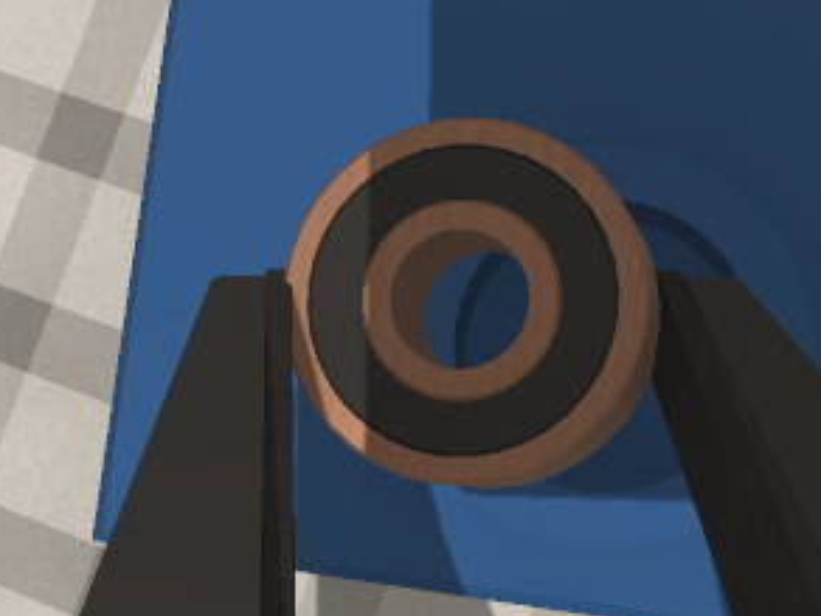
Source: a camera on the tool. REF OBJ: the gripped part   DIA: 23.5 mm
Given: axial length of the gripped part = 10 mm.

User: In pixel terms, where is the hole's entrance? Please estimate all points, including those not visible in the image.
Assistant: [601, 344]

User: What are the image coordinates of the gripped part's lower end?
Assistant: [487, 315]

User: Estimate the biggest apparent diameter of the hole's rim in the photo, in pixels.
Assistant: 301

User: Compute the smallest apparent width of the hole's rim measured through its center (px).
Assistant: 292

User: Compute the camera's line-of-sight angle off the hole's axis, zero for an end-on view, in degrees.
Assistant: 6

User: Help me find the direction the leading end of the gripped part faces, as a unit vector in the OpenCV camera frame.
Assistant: [0.30, 0.12, 0.95]

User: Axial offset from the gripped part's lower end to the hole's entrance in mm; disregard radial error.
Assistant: Unclear when looking along the axis: about 20 to 36 mm. A side view would help.

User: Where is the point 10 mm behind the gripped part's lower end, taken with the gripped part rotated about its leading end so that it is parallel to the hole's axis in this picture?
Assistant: [475, 298]

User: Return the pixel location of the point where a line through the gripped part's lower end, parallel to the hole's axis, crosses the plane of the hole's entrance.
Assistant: [509, 348]

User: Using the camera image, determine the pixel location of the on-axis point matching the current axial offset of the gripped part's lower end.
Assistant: [597, 310]

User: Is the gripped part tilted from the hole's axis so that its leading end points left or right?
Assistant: right

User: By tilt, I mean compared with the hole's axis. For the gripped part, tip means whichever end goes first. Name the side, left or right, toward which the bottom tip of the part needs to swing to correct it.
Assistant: left

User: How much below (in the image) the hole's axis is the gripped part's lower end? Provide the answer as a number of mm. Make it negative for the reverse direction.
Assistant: 0.2

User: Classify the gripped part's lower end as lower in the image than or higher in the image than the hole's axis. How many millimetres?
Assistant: 0.2 mm lower

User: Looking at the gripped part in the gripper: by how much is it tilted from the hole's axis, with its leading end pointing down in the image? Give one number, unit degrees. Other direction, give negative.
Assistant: 0

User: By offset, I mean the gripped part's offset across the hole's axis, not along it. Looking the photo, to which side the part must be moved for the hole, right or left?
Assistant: Right

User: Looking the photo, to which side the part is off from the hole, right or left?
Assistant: Left

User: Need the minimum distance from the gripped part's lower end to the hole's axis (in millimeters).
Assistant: 7.5
